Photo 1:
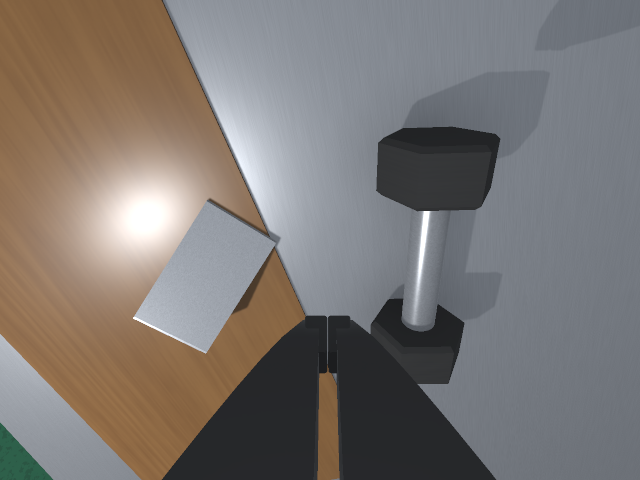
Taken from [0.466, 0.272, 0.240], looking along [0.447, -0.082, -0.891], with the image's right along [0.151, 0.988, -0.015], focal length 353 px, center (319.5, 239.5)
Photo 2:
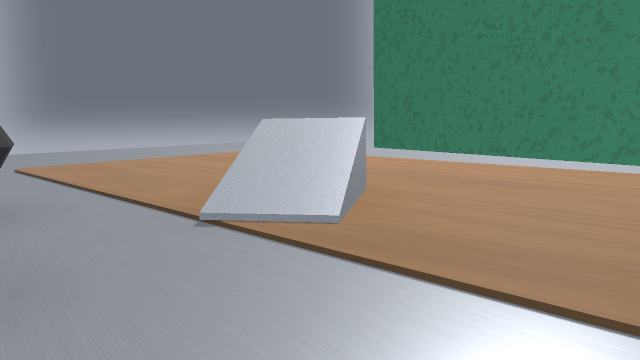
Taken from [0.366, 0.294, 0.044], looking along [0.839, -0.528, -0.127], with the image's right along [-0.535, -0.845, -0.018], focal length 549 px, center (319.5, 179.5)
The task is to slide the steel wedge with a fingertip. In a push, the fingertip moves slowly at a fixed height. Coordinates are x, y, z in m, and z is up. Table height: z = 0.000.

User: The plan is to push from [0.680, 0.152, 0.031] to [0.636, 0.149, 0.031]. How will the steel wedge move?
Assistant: It slides along with almost no turn.
